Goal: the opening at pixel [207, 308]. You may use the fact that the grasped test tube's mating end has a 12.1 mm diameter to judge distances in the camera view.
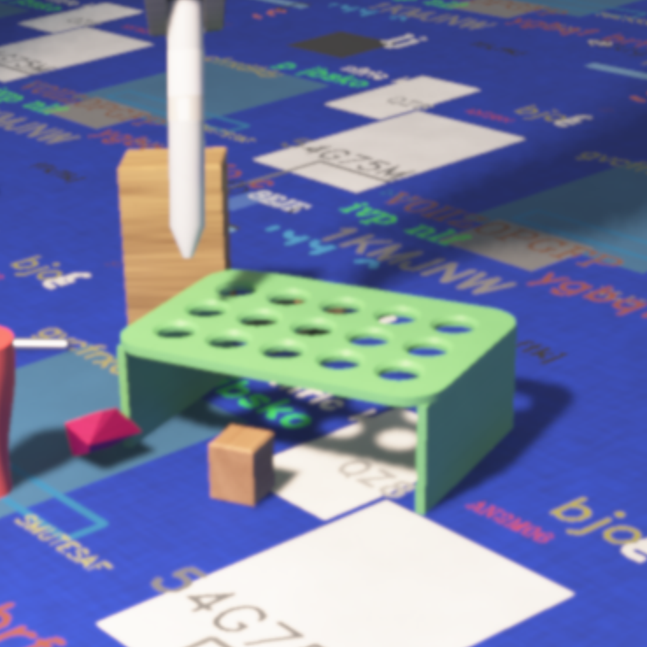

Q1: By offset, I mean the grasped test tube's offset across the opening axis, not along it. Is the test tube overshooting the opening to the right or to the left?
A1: left
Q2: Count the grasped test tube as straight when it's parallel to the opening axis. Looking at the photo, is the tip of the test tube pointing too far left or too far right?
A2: It's pointing too far left.
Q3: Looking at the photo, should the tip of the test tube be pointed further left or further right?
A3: It should be pointed further right.
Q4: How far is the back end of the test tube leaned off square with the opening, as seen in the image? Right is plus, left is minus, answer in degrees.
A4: 2°
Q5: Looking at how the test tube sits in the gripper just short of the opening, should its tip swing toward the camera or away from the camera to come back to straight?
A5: Its tip should swing 19° away from the camera.
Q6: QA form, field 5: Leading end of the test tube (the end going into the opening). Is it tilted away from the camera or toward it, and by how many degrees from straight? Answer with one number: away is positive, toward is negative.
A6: -19°
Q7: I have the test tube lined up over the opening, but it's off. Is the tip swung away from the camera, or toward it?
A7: Toward the camera.
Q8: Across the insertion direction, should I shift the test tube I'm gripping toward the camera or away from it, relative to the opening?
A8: I should shift it away from the camera.
